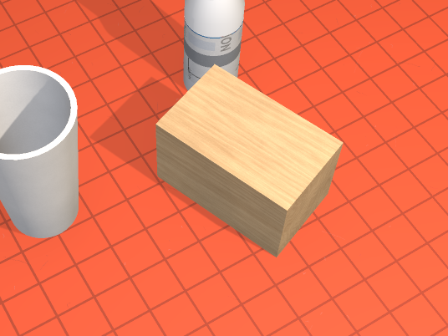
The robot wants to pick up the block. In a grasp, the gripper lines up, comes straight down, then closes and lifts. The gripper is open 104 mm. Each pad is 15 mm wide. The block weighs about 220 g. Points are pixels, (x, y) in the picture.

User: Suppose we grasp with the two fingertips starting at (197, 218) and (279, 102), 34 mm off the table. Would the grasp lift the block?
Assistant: Yes
